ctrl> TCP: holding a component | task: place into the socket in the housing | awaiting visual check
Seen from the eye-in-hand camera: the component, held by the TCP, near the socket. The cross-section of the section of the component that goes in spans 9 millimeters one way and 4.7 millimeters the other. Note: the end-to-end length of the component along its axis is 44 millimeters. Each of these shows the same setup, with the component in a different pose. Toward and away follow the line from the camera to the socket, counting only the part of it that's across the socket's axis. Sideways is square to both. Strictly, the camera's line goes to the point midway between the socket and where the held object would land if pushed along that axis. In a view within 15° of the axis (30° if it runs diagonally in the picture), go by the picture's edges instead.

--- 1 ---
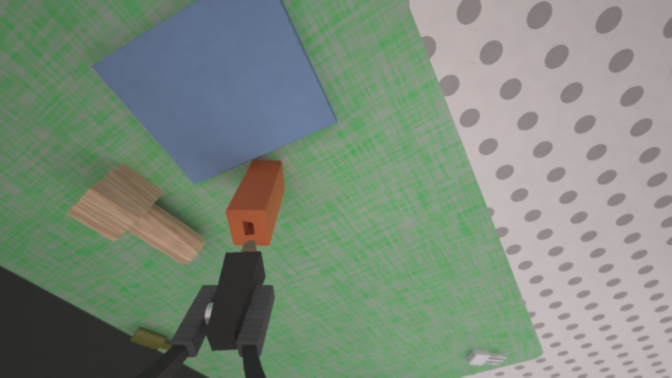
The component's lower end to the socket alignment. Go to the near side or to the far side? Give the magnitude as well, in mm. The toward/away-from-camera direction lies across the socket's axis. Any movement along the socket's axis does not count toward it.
far side, 8.0 mm
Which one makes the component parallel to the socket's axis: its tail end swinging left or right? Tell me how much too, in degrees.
left, 1°
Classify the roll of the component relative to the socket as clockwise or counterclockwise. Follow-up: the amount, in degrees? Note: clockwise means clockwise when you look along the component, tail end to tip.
counterclockwise, 1°
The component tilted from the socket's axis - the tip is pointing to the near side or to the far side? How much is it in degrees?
far side, 5°
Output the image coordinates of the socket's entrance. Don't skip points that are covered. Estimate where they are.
[248, 228]
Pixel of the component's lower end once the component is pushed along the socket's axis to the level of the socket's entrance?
[261, 220]
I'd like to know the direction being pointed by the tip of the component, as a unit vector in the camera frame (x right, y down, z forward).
[-0.05, -0.50, 0.87]

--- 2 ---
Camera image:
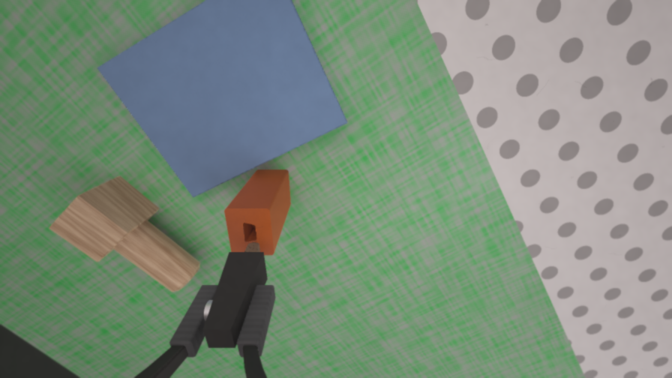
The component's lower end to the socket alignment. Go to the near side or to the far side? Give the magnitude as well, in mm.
near side, 5.0 mm
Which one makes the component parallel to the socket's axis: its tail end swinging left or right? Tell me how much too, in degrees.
left, 2°
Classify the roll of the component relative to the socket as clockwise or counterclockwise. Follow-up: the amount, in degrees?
0°
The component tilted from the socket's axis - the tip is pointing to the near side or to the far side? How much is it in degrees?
near side, 3°
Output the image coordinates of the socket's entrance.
[249, 232]
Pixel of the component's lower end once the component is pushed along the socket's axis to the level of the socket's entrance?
[256, 246]
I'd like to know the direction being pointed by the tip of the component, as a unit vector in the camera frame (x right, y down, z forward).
[0.00, -0.44, 0.90]

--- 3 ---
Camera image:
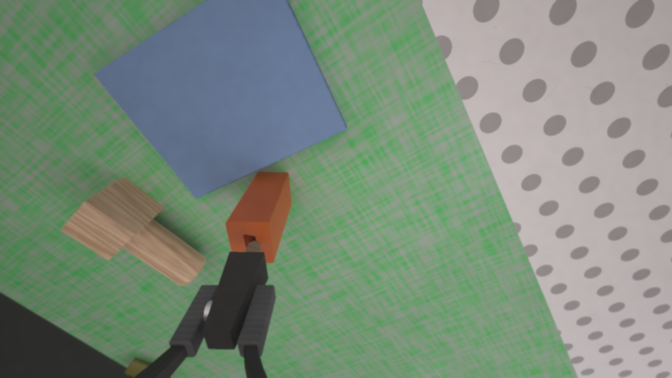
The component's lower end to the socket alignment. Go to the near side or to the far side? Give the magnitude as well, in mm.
far side, 2.7 mm
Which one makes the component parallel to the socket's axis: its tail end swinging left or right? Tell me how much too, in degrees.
0°
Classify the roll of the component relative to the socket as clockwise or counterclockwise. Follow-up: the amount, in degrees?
0°
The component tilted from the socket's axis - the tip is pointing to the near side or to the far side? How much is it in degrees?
0°
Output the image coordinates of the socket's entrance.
[250, 243]
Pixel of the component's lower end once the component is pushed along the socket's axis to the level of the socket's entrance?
[259, 241]
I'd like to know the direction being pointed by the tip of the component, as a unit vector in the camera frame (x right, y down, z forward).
[0.02, -0.47, 0.88]

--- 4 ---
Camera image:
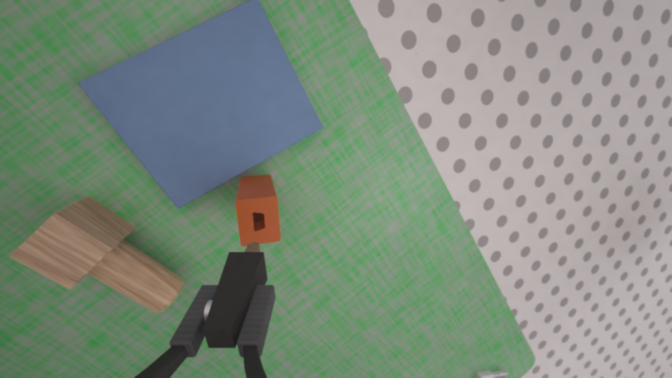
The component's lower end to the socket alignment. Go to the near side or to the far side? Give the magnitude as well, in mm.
near side, 7.0 mm
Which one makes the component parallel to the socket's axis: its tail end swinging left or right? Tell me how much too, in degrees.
right, 15°
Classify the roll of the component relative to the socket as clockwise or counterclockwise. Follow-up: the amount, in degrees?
0°
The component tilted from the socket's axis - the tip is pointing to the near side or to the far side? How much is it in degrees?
near side, 12°
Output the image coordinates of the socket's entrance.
[258, 221]
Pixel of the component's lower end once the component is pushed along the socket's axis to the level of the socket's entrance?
[256, 235]
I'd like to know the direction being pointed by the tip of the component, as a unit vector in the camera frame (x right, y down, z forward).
[0.00, -0.44, 0.90]

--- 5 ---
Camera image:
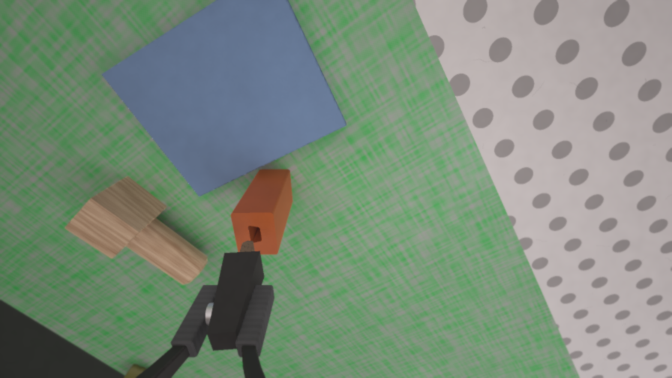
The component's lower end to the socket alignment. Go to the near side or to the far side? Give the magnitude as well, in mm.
near side, 0.3 mm
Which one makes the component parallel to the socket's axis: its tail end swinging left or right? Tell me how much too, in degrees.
left, 5°
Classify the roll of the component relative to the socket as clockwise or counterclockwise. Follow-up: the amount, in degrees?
0°
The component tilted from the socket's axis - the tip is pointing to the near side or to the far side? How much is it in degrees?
near side, 1°
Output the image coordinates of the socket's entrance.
[255, 234]
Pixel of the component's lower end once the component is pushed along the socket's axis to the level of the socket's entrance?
[255, 235]
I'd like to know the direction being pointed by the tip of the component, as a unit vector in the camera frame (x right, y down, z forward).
[-0.08, -0.49, 0.87]
